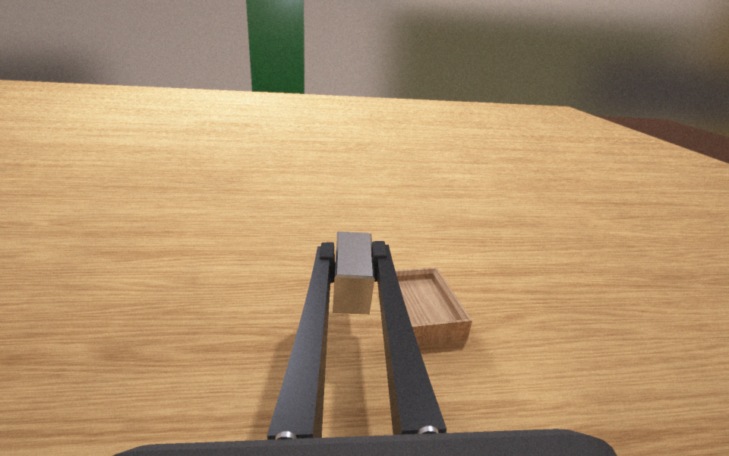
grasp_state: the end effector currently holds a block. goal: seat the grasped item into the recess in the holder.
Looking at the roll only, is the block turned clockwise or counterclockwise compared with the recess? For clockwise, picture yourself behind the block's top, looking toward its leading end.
clockwise
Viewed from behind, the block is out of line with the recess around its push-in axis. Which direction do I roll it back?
Counterclockwise
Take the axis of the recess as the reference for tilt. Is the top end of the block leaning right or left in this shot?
Right.
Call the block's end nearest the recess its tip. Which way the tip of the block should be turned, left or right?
It should be turned to the right.
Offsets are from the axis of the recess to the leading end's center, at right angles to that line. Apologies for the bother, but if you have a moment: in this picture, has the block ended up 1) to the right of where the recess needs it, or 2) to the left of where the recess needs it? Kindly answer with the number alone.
2
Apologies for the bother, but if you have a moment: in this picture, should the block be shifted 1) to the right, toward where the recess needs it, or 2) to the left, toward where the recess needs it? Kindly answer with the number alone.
1
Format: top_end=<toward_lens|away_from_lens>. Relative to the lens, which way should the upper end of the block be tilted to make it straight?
top_end=away_from_lens
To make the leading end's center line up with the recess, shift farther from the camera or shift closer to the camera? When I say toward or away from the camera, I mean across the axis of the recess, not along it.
farther
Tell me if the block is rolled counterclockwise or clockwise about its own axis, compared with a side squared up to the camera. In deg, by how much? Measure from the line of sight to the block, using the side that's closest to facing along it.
counterclockwise, 4°
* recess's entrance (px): [425, 293]
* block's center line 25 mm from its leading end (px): [354, 253]
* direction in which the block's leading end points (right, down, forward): [-0.09, 0.81, 0.58]
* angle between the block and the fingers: 82°
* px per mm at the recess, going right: 1.8
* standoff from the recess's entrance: 0.64 cm
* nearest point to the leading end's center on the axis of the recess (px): [427, 284]
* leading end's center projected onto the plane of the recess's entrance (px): [350, 299]
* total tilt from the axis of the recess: 8°
